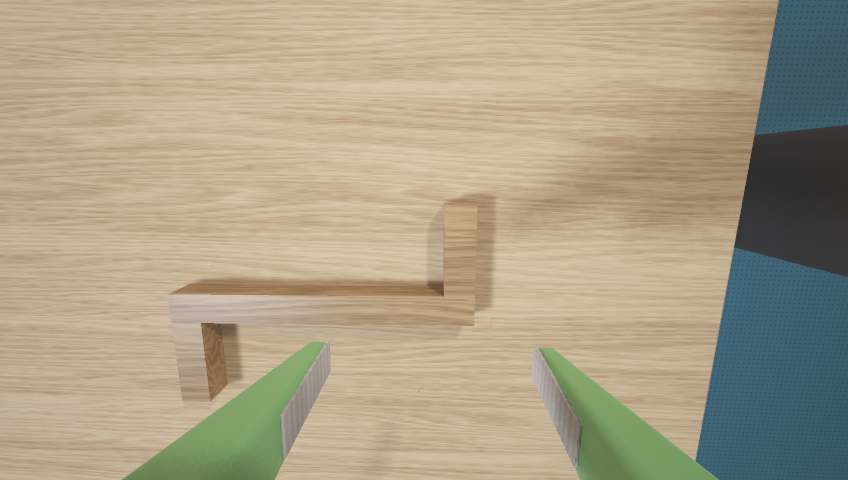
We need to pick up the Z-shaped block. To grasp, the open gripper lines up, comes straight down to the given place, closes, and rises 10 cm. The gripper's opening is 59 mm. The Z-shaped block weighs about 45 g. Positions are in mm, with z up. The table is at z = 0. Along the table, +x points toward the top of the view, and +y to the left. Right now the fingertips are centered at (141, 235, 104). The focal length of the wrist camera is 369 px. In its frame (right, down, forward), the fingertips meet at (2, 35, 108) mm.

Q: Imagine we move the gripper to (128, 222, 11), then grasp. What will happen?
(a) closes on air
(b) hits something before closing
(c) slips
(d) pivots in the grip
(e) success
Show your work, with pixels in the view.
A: Open fingertips: (401, 293) and (509, 295)
Their height above the table: 11 mm
Way in: a finger hits the Z-shaped block at (398, 305).
Answer: b
